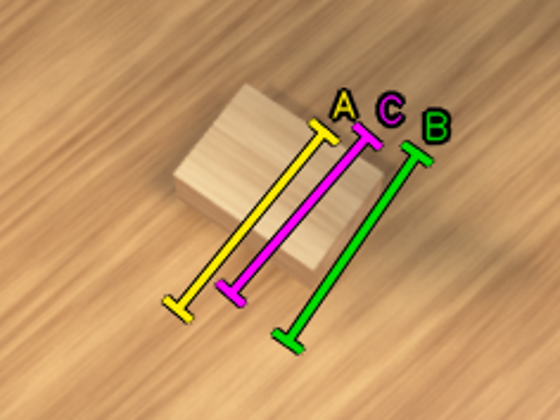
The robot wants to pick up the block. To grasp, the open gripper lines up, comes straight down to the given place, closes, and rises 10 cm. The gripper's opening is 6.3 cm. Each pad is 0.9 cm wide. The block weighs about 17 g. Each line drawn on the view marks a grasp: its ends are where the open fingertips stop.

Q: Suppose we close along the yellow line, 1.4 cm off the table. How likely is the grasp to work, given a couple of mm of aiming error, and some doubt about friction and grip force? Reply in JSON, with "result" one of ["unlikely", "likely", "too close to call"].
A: {"result": "likely"}
